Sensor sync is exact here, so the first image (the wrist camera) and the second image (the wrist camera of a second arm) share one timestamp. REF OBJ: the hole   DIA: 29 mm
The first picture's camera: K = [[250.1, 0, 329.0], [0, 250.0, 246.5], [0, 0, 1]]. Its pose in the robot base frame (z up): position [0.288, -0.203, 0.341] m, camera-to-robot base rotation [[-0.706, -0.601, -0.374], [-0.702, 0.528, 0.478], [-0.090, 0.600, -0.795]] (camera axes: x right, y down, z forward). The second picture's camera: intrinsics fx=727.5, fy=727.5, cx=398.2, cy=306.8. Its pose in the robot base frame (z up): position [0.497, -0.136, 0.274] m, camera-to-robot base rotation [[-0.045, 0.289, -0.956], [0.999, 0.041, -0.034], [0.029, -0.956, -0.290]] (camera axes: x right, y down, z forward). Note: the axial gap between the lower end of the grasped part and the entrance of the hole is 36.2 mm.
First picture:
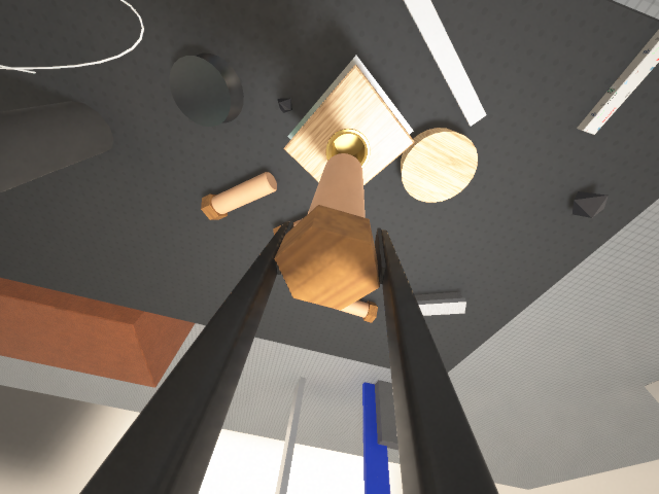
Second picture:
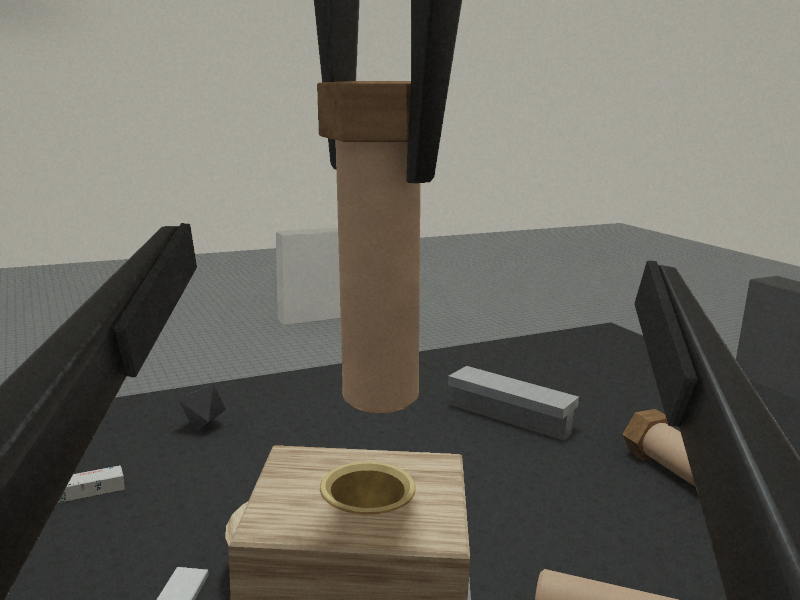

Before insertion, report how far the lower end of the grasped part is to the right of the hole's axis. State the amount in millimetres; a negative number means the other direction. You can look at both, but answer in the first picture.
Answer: -1.7
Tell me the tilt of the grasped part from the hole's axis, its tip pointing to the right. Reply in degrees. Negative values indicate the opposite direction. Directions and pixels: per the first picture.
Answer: 0
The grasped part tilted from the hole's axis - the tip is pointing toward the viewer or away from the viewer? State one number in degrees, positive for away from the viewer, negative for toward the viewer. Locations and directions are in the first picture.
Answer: 2
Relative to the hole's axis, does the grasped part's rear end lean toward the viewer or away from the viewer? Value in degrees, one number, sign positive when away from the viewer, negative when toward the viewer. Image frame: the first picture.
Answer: -2
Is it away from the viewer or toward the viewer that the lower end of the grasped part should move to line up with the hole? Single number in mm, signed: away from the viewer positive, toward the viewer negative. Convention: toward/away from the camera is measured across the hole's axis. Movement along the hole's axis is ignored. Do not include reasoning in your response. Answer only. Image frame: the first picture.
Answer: -4.0
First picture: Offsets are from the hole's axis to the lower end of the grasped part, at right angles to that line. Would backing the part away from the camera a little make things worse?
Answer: Yes
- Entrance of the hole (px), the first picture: (347,152)
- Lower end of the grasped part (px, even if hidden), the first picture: (343,172)
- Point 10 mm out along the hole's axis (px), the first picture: (347,156)
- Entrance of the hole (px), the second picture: (367,484)
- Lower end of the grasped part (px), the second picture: (380,398)
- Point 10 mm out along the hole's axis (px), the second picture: (368,461)
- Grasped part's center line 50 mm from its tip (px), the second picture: (379,270)
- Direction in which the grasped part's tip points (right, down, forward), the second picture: [0.00, 0.95, 0.32]
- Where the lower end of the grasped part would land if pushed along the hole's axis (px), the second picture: (378,483)
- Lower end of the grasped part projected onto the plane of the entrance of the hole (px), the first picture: (345,157)
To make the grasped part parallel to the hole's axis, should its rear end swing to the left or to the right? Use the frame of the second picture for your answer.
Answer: Right
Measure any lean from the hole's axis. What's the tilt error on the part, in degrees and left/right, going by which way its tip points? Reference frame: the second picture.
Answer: 2° right
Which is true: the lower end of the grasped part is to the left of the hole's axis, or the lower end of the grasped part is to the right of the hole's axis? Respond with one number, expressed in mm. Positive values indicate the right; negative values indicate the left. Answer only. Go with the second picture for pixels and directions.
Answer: 4.2
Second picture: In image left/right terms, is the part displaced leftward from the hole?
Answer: No
